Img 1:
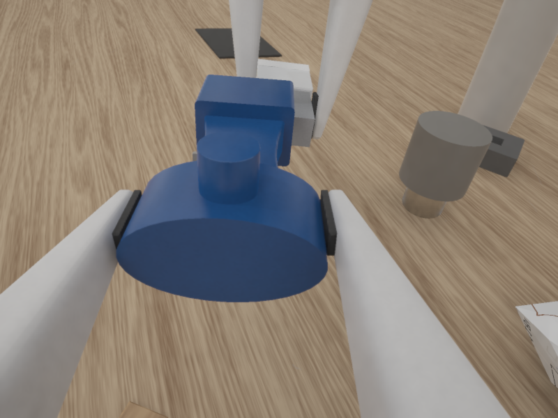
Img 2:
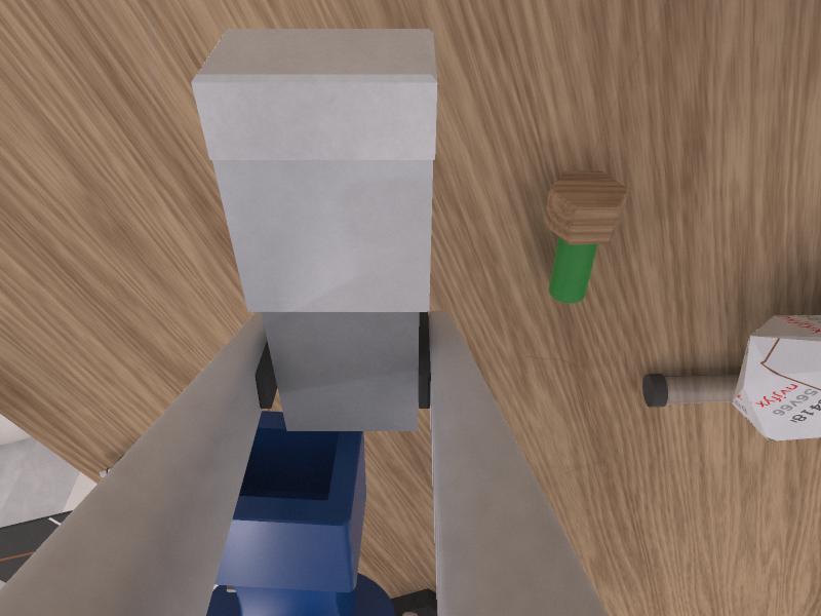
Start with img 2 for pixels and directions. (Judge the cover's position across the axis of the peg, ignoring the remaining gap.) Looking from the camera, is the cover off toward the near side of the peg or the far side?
Near side
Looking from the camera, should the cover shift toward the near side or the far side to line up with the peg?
Far side
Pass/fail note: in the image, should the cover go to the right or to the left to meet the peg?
To the right
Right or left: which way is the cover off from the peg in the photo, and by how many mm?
Left, 17 mm
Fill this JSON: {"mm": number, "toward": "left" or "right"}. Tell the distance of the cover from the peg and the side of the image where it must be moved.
{"mm": 17, "toward": "right"}
